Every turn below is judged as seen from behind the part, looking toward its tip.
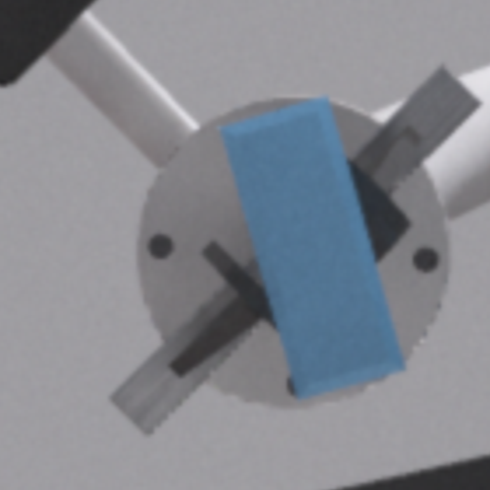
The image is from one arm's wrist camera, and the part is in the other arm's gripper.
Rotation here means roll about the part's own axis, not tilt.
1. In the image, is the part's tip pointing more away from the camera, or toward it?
toward
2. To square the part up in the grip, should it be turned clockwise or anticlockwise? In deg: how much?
29° clockwise
